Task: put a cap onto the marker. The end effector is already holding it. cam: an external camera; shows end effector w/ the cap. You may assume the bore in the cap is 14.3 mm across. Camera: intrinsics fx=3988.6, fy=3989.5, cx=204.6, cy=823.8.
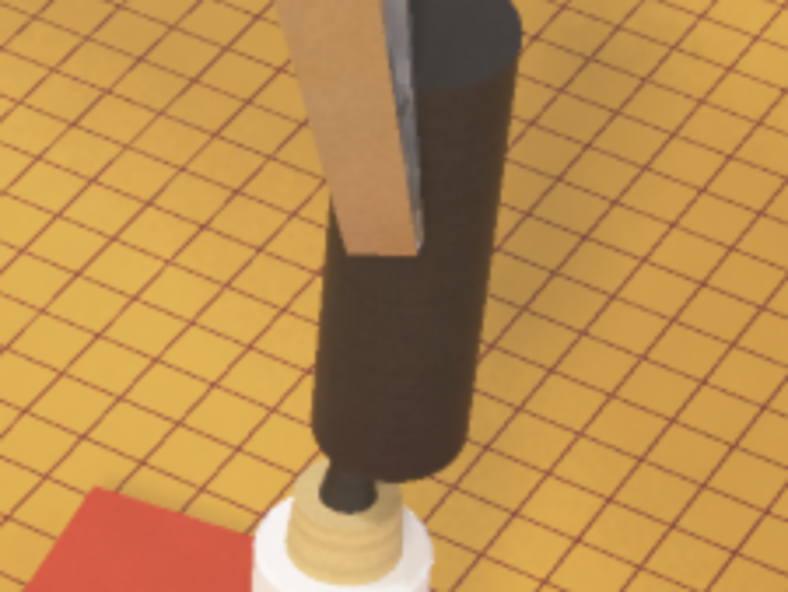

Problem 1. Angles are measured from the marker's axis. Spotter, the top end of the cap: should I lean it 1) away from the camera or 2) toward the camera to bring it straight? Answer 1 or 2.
1
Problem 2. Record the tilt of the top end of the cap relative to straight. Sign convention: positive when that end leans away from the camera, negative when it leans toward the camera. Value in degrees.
-6°
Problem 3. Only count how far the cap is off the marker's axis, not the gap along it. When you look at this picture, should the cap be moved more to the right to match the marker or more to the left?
left
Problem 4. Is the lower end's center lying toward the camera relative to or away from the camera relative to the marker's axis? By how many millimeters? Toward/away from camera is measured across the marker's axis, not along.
4.0 mm away
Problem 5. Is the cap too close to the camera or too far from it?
Too far
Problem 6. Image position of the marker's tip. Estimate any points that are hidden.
(350, 458)
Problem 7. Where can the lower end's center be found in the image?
(389, 424)
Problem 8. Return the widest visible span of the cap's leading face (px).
159
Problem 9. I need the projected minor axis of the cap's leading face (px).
118
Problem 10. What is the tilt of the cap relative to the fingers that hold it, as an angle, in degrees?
16
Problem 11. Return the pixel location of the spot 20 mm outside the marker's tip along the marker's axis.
(361, 315)
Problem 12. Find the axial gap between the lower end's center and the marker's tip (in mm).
1.7
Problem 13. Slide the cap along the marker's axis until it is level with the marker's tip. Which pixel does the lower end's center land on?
(388, 436)
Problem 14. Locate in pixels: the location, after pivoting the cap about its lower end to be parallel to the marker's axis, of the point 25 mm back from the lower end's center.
(405, 243)
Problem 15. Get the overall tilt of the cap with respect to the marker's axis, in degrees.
6
